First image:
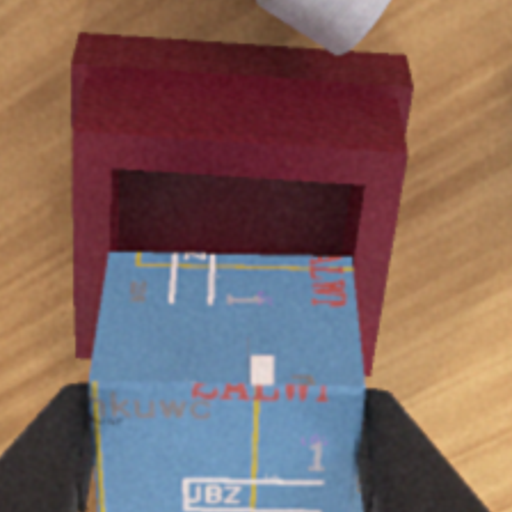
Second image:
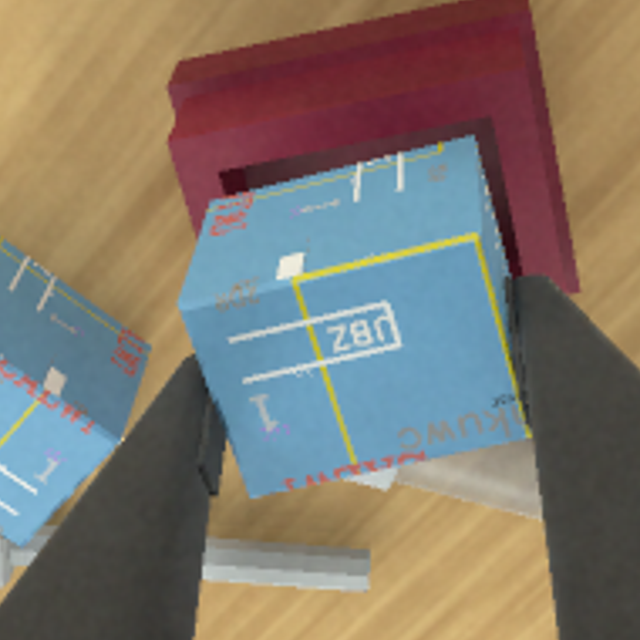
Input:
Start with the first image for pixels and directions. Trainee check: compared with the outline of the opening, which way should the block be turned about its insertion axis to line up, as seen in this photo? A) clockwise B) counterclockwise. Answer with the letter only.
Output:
A
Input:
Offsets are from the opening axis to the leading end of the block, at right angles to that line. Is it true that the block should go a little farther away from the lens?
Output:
No
